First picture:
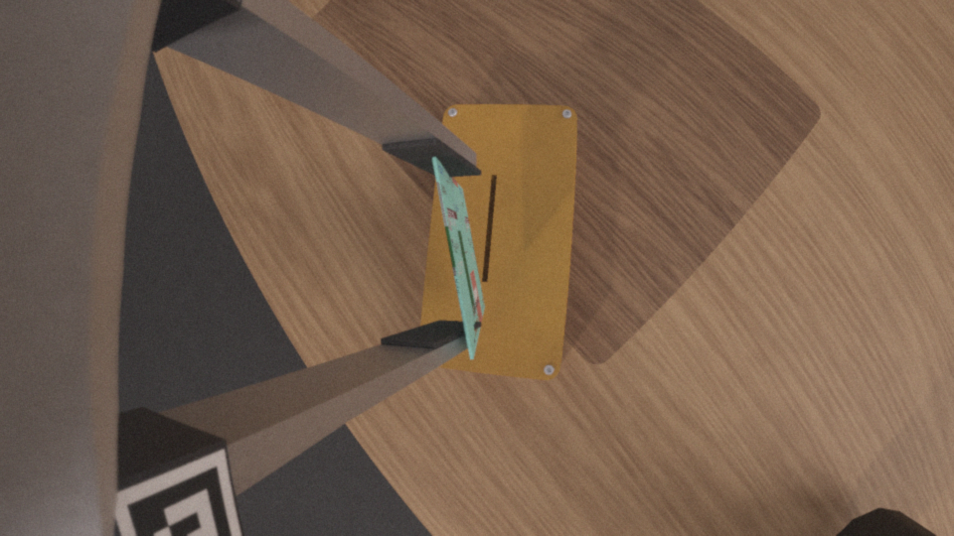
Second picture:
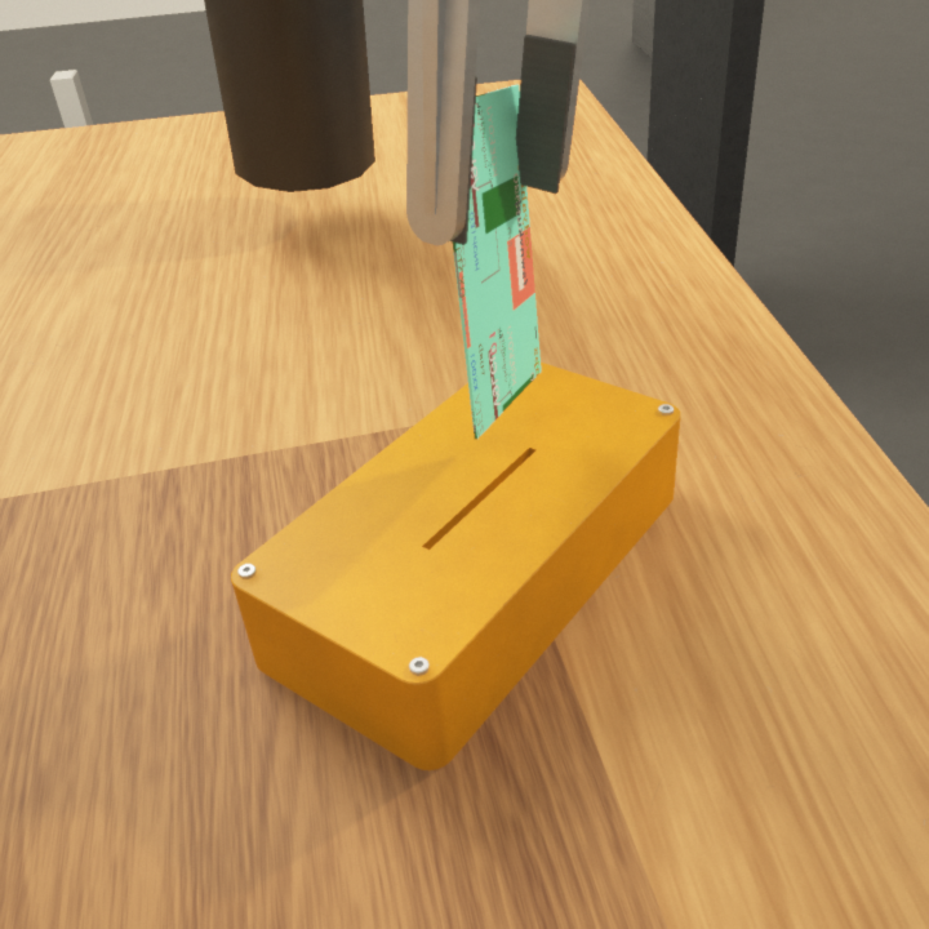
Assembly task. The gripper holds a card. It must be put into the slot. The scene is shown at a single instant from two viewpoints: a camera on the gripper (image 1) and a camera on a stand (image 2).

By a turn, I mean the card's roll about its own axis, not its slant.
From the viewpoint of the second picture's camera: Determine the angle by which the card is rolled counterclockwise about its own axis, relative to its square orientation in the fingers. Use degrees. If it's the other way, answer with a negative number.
10
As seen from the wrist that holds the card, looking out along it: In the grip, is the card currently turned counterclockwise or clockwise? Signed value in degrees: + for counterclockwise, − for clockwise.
10
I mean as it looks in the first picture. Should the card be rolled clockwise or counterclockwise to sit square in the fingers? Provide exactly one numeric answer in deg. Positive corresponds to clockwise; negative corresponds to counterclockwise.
10
